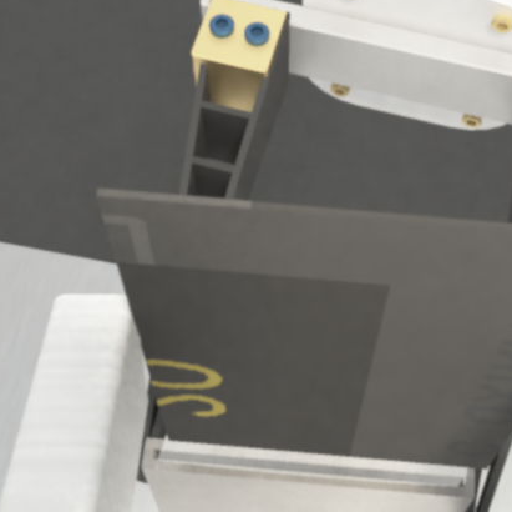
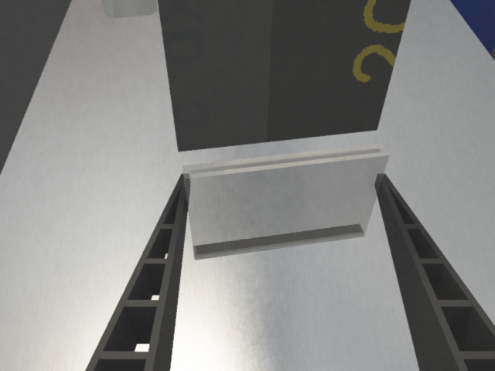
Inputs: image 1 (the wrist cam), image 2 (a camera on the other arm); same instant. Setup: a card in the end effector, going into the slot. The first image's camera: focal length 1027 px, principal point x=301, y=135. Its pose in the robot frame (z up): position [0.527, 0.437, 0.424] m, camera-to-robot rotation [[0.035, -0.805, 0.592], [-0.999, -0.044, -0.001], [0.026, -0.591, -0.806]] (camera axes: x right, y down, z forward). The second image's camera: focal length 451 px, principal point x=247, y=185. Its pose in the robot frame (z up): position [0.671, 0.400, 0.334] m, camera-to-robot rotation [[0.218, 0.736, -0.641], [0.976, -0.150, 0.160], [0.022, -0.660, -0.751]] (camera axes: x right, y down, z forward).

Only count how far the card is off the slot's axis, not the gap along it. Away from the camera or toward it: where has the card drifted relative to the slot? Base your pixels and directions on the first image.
Away from it
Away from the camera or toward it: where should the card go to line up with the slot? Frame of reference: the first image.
Toward it
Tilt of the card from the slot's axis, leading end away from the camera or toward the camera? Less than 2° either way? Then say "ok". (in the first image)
ok
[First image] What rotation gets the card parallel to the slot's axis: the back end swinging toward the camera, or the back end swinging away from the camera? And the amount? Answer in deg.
0°
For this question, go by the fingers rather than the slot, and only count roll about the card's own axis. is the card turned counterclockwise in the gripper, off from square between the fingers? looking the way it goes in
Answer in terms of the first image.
no
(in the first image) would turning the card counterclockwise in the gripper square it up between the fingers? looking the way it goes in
yes
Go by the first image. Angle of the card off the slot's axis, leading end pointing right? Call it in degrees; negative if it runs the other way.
0
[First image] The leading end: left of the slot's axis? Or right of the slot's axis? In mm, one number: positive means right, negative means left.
2.9
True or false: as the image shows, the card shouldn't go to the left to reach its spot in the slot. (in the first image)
False
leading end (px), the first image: x=327, y=452
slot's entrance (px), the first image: x=308, y=467
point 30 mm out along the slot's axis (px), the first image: x=314, y=414
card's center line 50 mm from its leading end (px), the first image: x=345, y=345
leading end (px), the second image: x=280, y=140
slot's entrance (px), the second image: x=287, y=160
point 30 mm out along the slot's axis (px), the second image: x=297, y=64
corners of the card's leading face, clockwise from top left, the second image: x=183, y=149, x=371, y=129, x=372, y=131, x=183, y=151
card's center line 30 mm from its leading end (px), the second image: x=287, y=33
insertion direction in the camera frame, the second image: [-0.01, 0.70, 0.71]
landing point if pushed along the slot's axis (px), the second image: x=278, y=162
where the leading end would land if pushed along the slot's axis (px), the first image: x=325, y=465
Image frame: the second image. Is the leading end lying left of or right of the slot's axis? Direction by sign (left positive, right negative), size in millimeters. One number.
2.6
